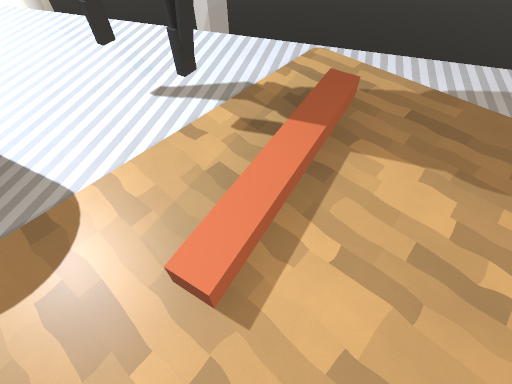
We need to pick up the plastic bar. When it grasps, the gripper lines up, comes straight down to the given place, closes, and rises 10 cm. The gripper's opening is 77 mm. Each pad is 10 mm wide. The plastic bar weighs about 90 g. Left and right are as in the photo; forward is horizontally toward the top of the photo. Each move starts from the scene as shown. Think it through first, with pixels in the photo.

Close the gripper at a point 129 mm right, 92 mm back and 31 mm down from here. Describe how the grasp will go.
Open fingertips: (276, 151) and (390, 201)
Their height above the table: 8 mm
Way in: a finger hits the plastic bar at (267, 142).
Answer: A finger hits the plastic bar on the way in.

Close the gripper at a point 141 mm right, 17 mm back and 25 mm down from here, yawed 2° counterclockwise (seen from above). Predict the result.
Open fingertips: (286, 83) and (380, 112)
Their height above the table: 14 mm
Way in: clear.
The fingers overlap it by 5 mm from their tips.
Width at the pads: 25 mm
Once gripped, the pads press on it head-on.
Weight: about 90 g
Center of mass: (288, 156), 70 mm horizontally from the middle of where it's gripped
The pads can hold that.
Answer: It's held firmly, and lifts cleanly.

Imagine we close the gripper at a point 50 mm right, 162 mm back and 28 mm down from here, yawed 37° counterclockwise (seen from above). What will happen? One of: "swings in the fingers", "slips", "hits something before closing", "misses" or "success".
Open fingertips: (102, 289) and (267, 277)
Their height above the table: 11 mm
Way in: clear.
The fingers overlap it by 8 mm from their tips.
They meet a corner or a slope.
That's too steep for friction to hold.
Answer: slips

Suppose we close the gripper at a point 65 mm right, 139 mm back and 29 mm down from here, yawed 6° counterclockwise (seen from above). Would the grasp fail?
Open fingertips: (161, 213) and (289, 272)
Their height above the table: 10 mm
Way in: clear.
The fingers overlap it by 9 mm from their tips.
Width at the pads: 26 mm
Once gripped, the pads press on it about 5° from head-on.
Weight: about 90 g
Center of mass: (288, 156), 74 mm horizontally from the middle of where it's gripped
The pads can hold that.
Answer: No

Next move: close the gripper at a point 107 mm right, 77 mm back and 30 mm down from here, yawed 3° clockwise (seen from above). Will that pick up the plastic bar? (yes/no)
Open fingertips: (246, 135) and (347, 183)
Their height above the table: 9 mm
Way in: clear.
The fingers overlap it by 10 mm from their tips.
Width at the pads: 26 mm
Once gripped, the pads press on it about 5° from head-on.
Weight: about 90 g
Center of mass: (288, 156), 1 mm horizontally from the middle of where it's gripped
The pads can hold that.
Answer: yes

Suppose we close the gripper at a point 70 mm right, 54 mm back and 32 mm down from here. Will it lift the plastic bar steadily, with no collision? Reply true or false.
Open fingertips: (196, 119) and (284, 158)
Their height above the table: 7 mm
Way in: a finger hits the plastic bar at (300, 143).
Answer: false
